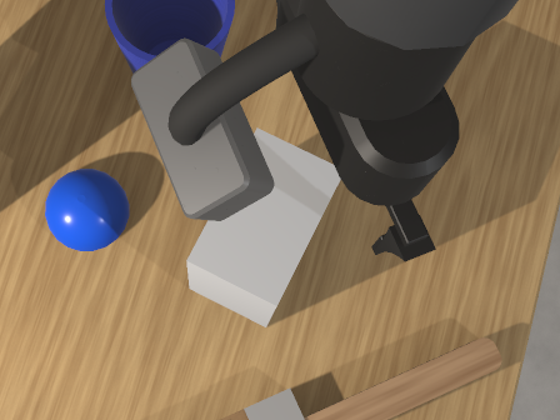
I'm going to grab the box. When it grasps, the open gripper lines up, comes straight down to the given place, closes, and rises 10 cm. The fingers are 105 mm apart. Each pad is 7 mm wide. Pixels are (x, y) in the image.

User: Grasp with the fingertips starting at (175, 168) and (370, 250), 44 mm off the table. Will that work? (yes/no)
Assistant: yes
